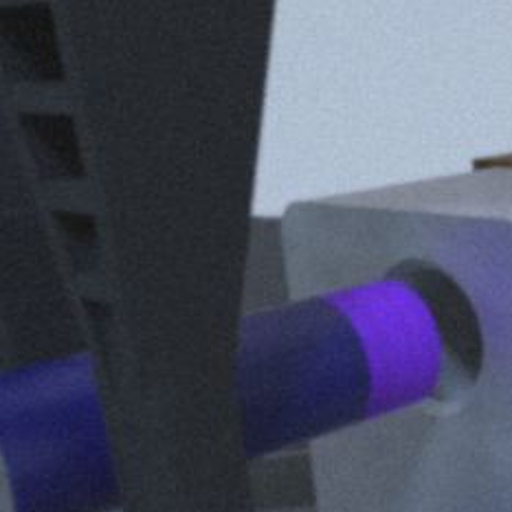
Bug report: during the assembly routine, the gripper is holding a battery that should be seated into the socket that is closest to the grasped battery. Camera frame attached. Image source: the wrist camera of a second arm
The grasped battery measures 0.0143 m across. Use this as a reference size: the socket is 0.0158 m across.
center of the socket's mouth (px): (425,339)
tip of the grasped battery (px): (398,342)
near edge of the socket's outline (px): (471,325)
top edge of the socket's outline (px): (405,272)
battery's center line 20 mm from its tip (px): (257,384)
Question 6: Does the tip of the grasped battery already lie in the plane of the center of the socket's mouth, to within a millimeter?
no
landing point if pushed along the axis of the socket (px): (422,335)
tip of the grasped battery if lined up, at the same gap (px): (401,346)
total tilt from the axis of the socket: 0°
